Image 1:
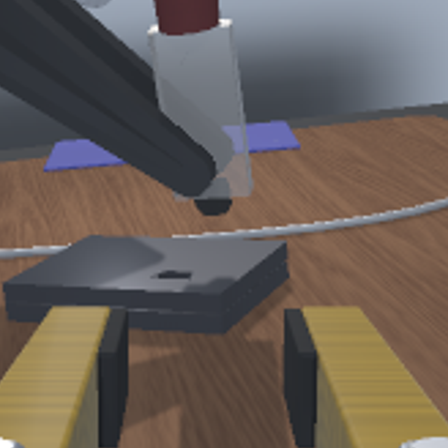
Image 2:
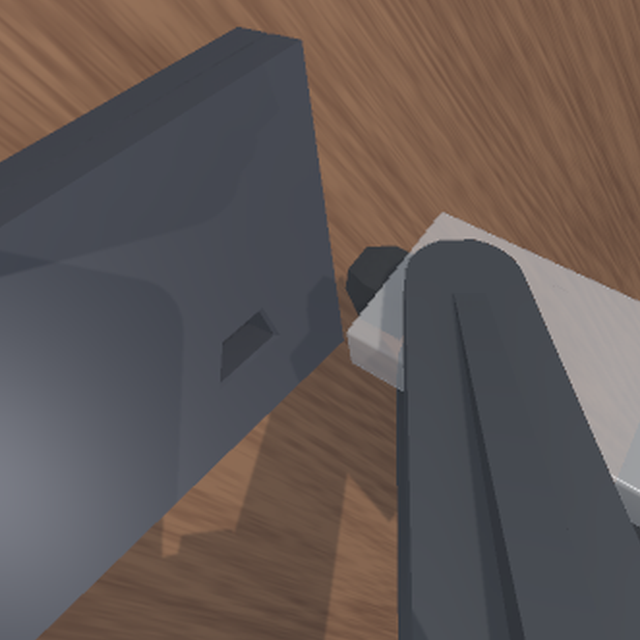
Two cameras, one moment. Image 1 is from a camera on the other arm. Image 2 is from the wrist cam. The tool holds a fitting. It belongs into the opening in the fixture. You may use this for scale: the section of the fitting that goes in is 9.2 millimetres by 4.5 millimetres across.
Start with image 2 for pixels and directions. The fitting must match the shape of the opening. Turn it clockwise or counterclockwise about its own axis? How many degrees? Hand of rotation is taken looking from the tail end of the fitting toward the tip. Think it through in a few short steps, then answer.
Across its tip, its midline runs from (344, 281) to (371, 248)
Matched to the opening, that would run from (344, 278) to (372, 252)
So it's rolled about 13° counterclockwise
So: Clockwise, 13 degrees
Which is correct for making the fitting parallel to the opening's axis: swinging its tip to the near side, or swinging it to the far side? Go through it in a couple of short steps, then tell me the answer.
If it were straight, the fitting would be seen about 59° from end-on
It's seen about 67° from end-on
Its tail end leans 67 - 59 = 8° to the far side, so its tip points to the near side
So: Far side
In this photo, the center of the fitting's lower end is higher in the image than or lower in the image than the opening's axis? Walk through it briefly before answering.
Tip at (358, 265), opening at (246, 343)
Gap along the axis ≈ 12.6 mm
Pushed straight in, it lands at (272, 233)
Its miss has a component of 111.4 px toward the top of the picture
Scale that way ≈ 8.42 px/mm
Offset = 111.4 / 8.42 = 13.2 mm
So: Higher
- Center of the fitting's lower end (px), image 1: (216, 213)
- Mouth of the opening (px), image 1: (174, 274)
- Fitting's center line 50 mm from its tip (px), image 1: (187, 11)
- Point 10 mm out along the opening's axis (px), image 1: (170, 235)
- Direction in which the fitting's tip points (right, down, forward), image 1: [0.14, 0.86, 0.48]
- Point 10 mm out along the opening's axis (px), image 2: (311, 373)
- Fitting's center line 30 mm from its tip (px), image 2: (616, 396)
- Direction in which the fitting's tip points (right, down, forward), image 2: [-0.79, -0.37, 0.49]
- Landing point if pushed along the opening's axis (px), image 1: (220, 262)
